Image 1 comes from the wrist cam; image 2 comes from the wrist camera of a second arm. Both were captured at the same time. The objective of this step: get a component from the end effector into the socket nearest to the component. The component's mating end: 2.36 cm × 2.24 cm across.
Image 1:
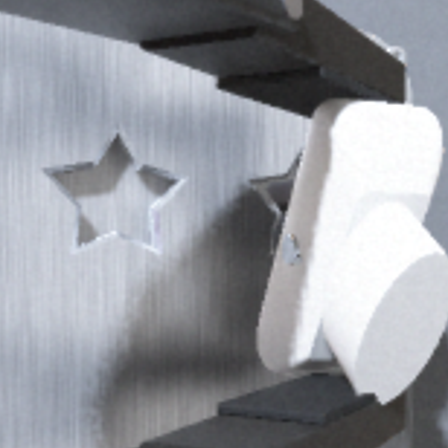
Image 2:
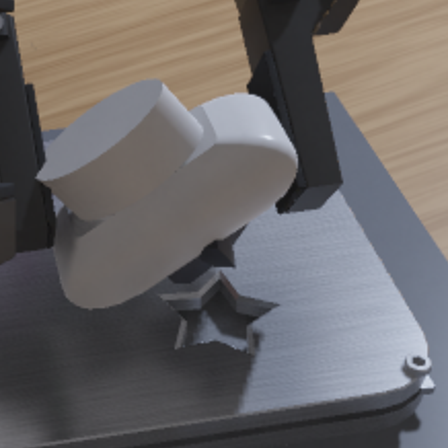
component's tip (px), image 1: [310, 197]
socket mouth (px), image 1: [306, 203]
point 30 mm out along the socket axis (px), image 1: [370, 195]
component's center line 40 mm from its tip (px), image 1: [393, 318]
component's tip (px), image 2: [212, 247]
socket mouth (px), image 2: [217, 313]
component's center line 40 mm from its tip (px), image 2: [108, 141]
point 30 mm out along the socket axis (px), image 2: [219, 211]
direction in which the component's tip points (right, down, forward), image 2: [0.62, 0.61, 0.49]
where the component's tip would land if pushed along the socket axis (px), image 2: [211, 296]
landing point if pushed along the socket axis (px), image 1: [282, 201]

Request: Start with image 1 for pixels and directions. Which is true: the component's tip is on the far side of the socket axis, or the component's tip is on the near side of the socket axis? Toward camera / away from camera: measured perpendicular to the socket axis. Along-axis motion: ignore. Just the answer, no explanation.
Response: near side

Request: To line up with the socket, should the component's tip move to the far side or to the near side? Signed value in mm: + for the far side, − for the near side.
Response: 5.6

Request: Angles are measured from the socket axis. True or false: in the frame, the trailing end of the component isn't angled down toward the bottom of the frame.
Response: False

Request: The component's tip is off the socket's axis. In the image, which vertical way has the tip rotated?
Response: Up

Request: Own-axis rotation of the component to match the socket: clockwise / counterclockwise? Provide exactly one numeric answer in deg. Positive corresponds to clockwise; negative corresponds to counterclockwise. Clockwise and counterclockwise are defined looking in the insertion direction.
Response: 0
